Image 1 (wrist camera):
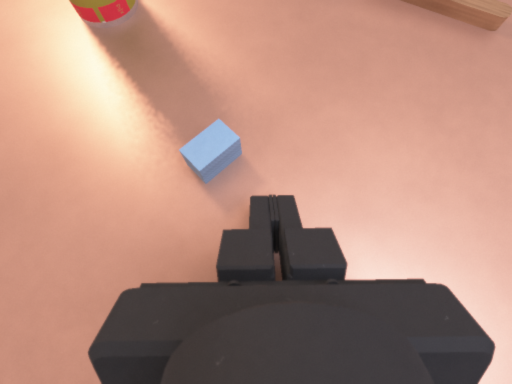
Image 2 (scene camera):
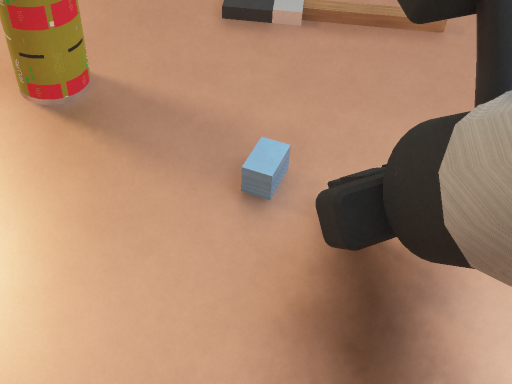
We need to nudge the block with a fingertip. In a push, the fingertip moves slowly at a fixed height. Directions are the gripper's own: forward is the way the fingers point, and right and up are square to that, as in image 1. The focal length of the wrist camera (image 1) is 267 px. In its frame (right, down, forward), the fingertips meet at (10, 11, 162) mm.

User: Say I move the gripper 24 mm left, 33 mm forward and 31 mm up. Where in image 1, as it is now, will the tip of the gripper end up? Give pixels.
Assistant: (234, 145)

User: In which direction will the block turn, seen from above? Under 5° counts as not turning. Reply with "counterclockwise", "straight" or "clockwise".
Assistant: counterclockwise

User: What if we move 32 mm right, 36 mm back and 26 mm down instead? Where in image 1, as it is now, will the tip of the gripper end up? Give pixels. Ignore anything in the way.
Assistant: (335, 286)

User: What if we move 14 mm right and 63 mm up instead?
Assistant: (301, 99)

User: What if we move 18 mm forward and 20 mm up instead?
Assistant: (270, 167)

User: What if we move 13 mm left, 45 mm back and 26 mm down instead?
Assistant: (250, 302)
